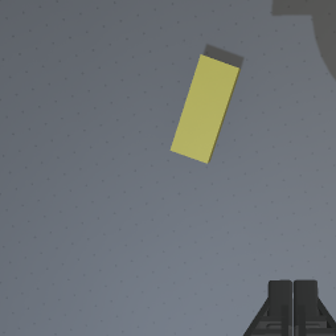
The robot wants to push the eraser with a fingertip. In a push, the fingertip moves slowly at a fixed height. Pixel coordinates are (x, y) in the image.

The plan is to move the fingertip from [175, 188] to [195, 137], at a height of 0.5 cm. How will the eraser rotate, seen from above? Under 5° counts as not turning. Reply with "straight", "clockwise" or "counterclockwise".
straight

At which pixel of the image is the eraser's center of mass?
[205, 109]

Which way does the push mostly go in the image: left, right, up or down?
up
